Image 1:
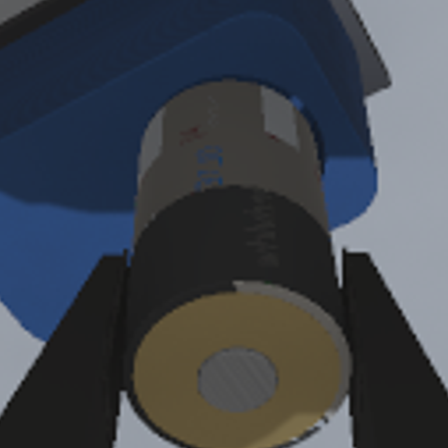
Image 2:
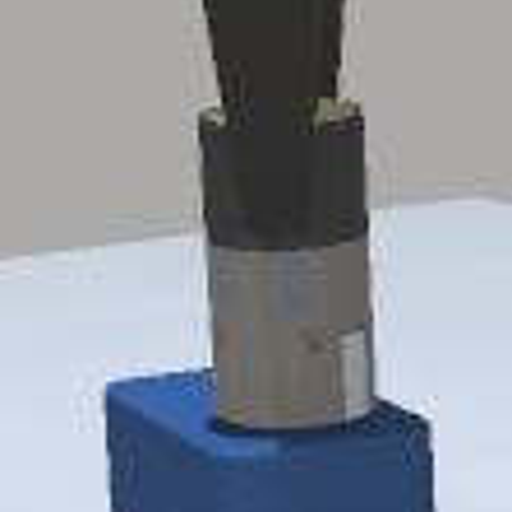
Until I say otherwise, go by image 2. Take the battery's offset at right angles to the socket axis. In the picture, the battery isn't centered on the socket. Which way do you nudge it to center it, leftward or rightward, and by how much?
Leftward, 1.3 mm
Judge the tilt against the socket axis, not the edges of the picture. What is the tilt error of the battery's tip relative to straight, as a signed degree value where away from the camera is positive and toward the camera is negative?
+2°
